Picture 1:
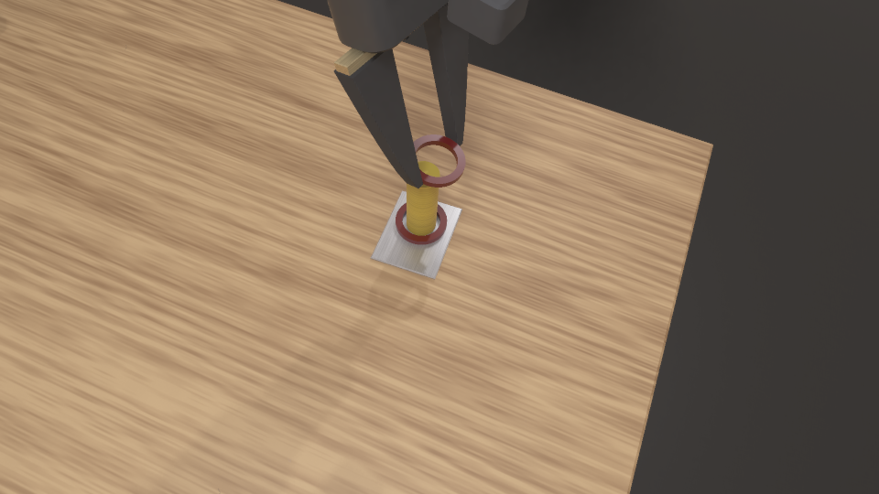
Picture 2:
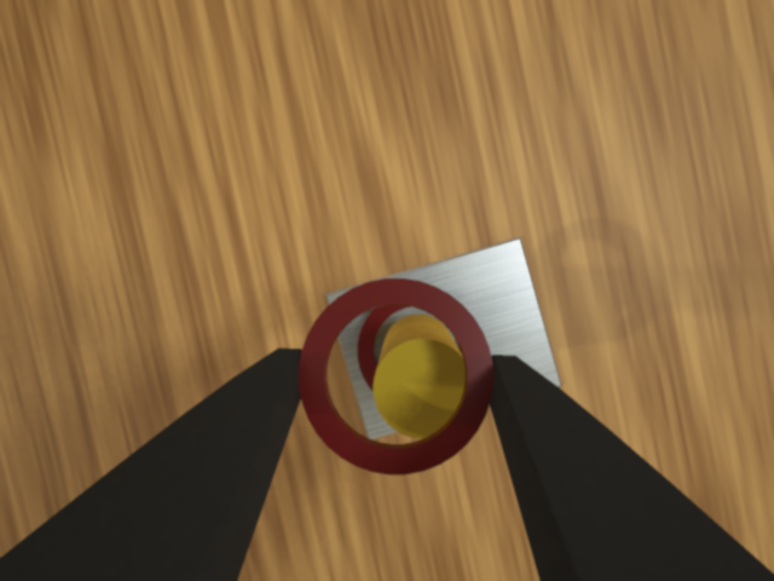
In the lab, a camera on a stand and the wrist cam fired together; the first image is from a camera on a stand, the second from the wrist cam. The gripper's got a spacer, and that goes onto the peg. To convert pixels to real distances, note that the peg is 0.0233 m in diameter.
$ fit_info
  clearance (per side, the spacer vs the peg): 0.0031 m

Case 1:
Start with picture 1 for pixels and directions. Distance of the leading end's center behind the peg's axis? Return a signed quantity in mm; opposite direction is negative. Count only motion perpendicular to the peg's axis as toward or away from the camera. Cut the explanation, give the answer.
2.1

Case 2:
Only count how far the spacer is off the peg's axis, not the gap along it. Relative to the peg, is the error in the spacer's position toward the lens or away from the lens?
Away from the lens

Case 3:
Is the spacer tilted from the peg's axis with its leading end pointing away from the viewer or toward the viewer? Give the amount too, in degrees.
Away, 4 degrees

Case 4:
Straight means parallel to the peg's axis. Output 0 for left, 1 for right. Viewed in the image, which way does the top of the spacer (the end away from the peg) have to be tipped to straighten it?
0

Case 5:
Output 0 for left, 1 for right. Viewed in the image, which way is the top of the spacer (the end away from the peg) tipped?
1

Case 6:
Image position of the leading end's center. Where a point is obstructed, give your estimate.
(435, 162)

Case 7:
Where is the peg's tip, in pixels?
(423, 174)

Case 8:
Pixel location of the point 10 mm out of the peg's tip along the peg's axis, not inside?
(423, 164)

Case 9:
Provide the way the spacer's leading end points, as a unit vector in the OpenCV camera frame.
[-0.15, 0.44, 0.88]

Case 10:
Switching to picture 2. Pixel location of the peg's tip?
(423, 389)

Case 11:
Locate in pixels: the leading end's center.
(395, 373)

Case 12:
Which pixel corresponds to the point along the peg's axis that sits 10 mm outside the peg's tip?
(424, 399)

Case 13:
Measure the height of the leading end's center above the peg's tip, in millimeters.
10.4 mm

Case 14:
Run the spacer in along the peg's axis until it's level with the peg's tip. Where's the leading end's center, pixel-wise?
(396, 365)

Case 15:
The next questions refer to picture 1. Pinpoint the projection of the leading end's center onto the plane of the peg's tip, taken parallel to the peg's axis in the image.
(434, 172)
